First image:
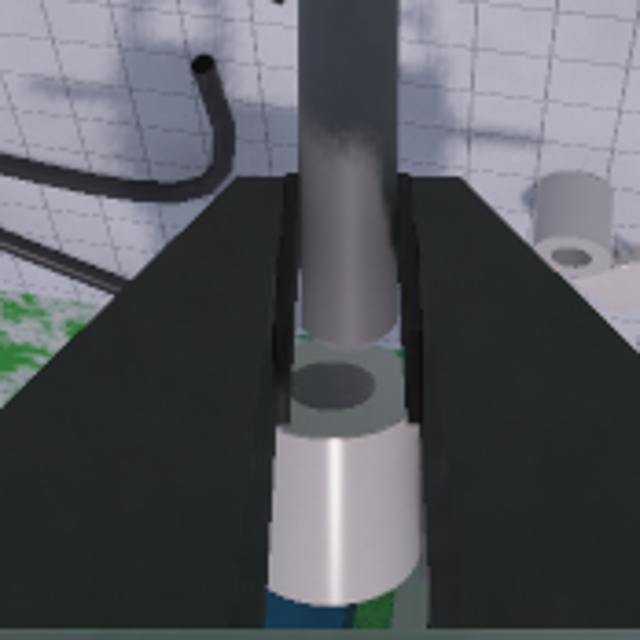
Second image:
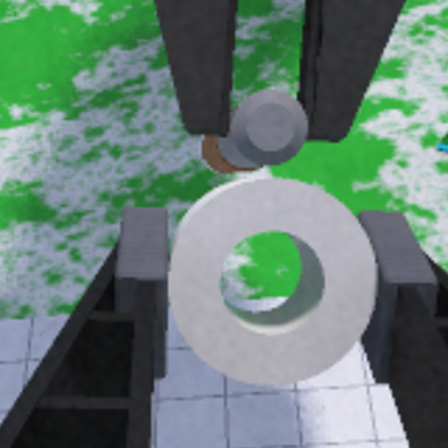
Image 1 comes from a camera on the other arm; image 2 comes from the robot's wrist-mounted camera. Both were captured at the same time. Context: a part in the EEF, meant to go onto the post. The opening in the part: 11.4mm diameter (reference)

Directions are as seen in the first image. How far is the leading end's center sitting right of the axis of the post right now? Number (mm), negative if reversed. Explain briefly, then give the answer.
Leading end at (330, 385), post at (348, 336)
Gap along the axis ≈ 16.2 mm
Pushed straight on, it lands at (330, 260)
Its miss has a component of 17.4 px left
Scale that way ≈ 8.52 px/mm
Offset = 17.4 / 8.52 = 2.0 mm
=> -2.0

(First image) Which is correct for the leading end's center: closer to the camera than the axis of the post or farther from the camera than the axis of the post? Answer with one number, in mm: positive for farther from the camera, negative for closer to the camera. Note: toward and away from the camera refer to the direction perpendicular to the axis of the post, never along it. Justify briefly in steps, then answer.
Leading end at (330, 385), post at (348, 336)
Gap along the axis ≈ 16.2 mm
Pushed straight on, it lands at (330, 260)
Its miss has a component of 75.6 px farther from the camera
Scale that way ≈ 4.06 px/mm
Offset = 75.6 / 4.06 = 18.6 mm
=> 18.6
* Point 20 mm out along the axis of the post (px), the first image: (348, 506)
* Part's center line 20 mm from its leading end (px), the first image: (330, 535)
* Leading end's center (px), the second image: (256, 267)
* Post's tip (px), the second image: (271, 127)
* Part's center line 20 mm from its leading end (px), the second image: (271, 282)
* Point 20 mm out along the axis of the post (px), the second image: (286, 119)
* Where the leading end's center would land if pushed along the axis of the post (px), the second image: (247, 258)

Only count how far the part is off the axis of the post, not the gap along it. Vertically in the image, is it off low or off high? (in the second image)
Low
